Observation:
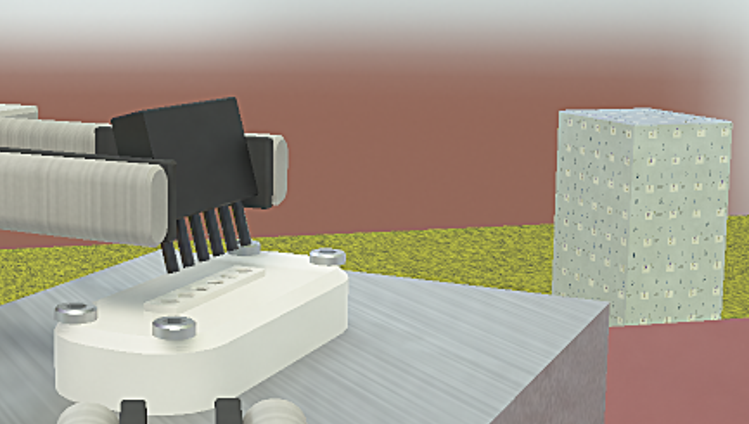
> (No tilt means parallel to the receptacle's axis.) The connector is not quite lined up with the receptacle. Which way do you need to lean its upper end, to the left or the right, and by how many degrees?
To the right, 13°

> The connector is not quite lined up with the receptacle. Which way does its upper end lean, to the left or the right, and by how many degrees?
To the left, 13°

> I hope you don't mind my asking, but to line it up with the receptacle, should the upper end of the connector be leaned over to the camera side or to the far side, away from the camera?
Camera side

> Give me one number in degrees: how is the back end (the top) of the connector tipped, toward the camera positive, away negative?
-8°

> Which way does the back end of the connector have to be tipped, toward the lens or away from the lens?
Toward the lens

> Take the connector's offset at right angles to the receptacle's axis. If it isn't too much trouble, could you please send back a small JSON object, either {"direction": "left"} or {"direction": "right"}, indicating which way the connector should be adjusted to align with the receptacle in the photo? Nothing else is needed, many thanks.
{"direction": "left"}
